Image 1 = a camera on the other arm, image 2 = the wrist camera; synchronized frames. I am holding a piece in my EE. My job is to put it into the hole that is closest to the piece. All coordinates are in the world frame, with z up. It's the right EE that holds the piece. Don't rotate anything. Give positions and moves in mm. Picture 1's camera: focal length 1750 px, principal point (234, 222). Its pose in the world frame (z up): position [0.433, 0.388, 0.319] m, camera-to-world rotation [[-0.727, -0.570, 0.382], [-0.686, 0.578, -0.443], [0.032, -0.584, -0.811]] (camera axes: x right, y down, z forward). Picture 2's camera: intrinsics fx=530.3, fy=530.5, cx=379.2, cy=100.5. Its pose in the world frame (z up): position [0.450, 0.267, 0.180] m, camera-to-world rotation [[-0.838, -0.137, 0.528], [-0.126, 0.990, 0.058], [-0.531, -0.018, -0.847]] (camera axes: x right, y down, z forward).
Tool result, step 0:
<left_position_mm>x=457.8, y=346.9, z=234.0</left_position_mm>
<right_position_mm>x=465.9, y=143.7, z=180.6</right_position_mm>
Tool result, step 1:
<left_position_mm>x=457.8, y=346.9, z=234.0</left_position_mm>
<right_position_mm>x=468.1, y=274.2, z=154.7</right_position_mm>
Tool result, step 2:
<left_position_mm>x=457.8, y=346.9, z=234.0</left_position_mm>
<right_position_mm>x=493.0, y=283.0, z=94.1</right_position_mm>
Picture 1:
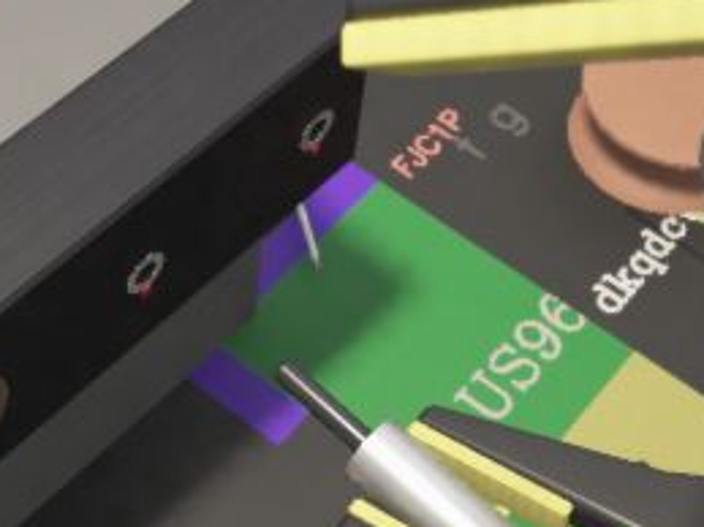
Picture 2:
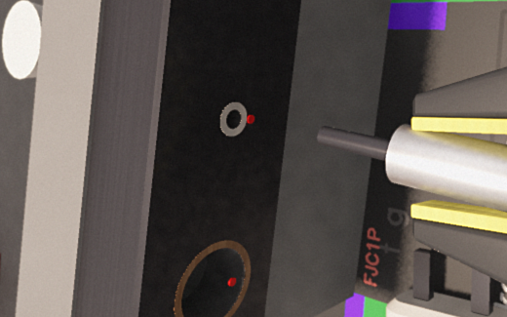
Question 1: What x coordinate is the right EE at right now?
493.0
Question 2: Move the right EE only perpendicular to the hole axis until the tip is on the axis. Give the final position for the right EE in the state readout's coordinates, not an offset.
x=493.0, y=284.1, z=92.2
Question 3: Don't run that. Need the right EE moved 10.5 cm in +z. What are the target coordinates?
x=493.0, y=283.0, z=199.1
